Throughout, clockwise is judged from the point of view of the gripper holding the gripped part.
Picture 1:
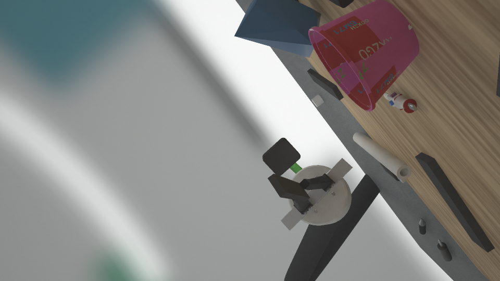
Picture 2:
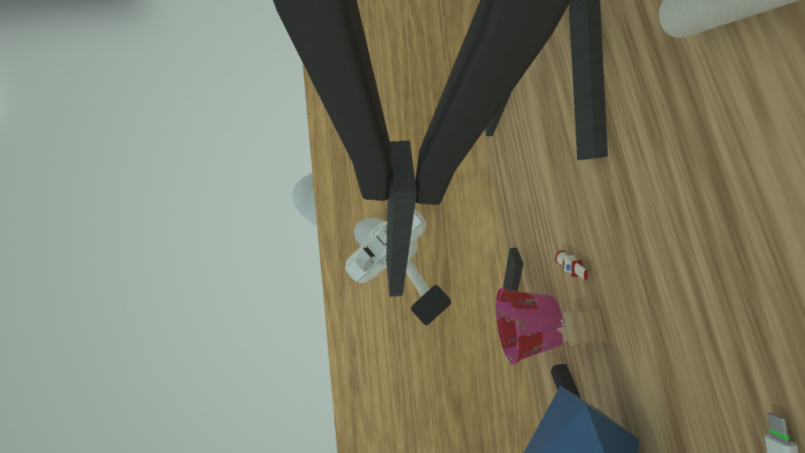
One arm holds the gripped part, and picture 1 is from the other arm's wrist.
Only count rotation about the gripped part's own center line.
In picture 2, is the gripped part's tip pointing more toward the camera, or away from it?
Away

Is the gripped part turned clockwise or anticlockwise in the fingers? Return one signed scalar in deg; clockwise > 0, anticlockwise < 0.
-9
